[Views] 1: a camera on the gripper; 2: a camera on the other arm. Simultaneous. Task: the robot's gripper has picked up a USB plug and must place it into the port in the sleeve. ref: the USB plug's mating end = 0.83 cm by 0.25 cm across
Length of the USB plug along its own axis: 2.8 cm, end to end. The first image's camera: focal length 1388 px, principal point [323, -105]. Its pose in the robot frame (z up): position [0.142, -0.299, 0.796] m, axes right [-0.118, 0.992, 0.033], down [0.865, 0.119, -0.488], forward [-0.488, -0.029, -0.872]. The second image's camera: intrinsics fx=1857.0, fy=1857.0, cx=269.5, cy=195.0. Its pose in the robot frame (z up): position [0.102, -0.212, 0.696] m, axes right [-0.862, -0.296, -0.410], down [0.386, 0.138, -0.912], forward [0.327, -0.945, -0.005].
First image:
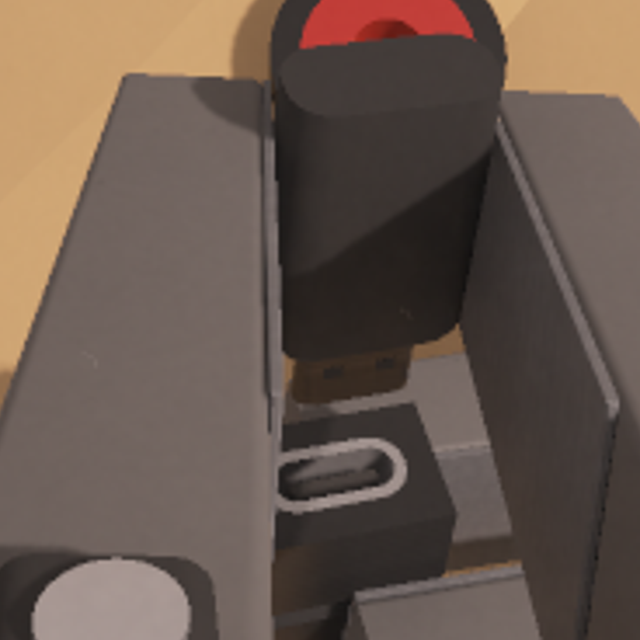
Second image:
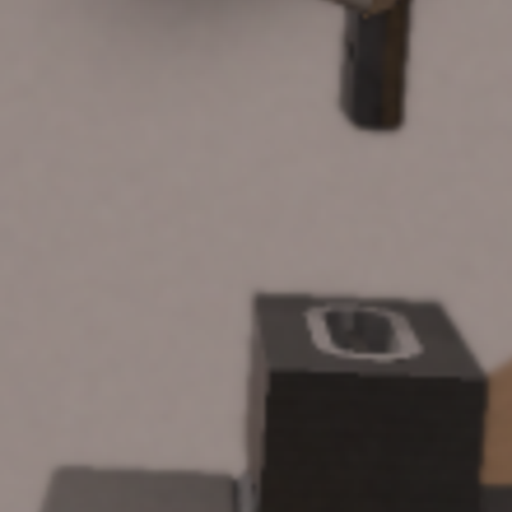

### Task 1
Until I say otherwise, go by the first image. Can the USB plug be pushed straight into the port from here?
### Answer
Yes. It's lined up and straight, so slide it straight in.

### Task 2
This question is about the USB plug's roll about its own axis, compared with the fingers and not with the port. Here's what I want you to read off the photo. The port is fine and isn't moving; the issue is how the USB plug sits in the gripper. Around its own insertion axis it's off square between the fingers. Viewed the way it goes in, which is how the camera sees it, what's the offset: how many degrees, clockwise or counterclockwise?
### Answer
13.5 degrees counterclockwise
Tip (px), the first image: [349, 386]
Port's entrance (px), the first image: [334, 474]
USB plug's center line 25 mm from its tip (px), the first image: [388, 106]
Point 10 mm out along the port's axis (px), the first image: [347, 383]
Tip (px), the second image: [369, 121]
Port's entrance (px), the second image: [361, 331]
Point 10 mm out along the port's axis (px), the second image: [376, 124]
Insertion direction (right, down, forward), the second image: [-0.06, 0.98, 0.16]
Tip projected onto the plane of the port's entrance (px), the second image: [354, 331]
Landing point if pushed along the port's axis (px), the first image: [335, 478]
